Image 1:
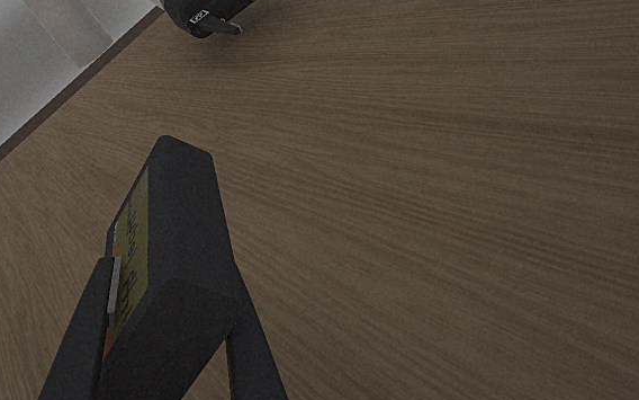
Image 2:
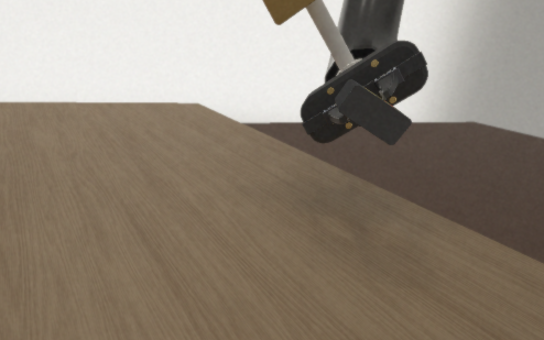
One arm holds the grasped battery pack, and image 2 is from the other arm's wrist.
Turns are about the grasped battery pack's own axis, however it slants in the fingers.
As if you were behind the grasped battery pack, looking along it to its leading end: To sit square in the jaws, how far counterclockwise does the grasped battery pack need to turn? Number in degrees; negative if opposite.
25

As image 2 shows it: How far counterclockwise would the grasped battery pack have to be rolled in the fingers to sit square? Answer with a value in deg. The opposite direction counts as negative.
-25

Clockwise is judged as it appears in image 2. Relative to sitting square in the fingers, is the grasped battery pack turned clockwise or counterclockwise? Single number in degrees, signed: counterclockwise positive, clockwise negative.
25

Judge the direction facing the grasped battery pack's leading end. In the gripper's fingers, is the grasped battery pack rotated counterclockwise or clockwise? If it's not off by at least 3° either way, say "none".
Counterclockwise
